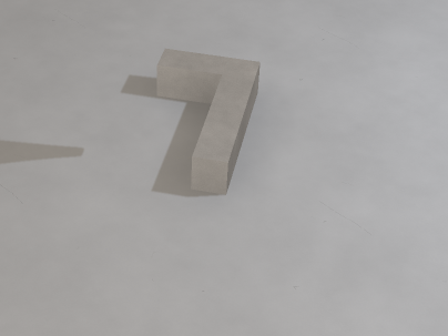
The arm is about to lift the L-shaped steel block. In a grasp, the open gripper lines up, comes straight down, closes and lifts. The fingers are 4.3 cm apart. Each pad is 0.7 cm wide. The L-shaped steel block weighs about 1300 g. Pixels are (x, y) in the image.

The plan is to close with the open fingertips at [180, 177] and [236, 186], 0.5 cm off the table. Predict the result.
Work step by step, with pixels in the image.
Way in: clear.
The fingers overlap it by 2.6 cm from their tips.
Width at the pads: 2.6 cm
Once gripped, the pads press on it head-on.
Weight: about 1300 g
Center of mass: [217, 108], 8.1 cm horizontally from the middle of where it's gripped
That's more twist than the pads can resist.
Answer: It swings in the fingers, since they grip too far from its center of mass.
